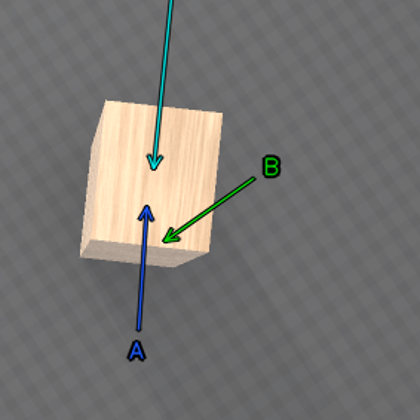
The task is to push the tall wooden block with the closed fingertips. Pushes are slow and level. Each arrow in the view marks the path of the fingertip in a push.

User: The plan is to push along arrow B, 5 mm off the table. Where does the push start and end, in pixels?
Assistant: From (253, 178) to (165, 240)

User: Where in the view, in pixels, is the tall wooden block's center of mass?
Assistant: (143, 193)

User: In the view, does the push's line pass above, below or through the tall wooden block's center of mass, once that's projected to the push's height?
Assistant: Below it

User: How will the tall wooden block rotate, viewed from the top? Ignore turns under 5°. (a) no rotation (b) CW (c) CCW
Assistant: b
